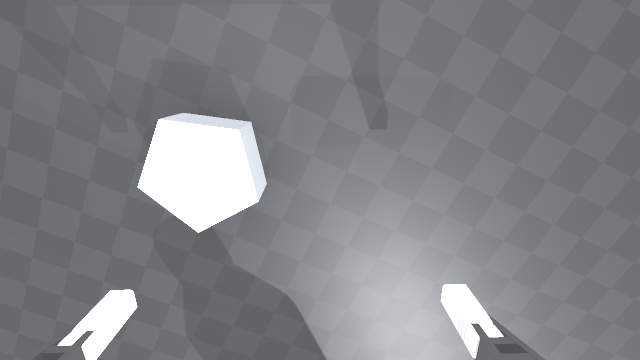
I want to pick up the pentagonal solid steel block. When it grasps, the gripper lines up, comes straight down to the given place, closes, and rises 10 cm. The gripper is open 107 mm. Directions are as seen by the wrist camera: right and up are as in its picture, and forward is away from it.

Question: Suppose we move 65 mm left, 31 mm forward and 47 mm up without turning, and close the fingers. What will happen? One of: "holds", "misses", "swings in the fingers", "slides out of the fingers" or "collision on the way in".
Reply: holds

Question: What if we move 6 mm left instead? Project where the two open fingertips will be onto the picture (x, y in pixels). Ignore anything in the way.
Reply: [118, 298] and [423, 292]

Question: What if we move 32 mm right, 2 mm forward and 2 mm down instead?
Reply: [229, 302] and [528, 296]
